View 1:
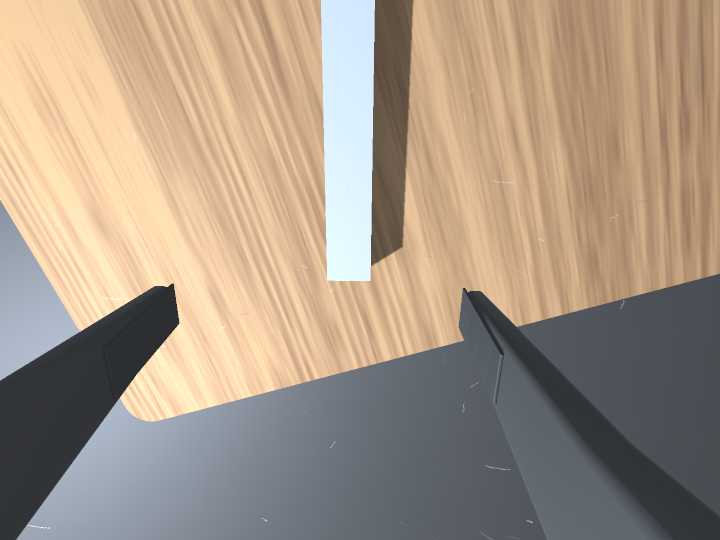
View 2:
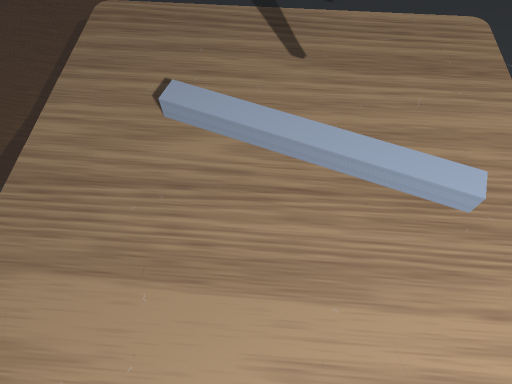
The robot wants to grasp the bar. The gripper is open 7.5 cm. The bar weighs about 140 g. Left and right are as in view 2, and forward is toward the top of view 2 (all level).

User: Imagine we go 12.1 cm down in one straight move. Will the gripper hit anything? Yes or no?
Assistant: No
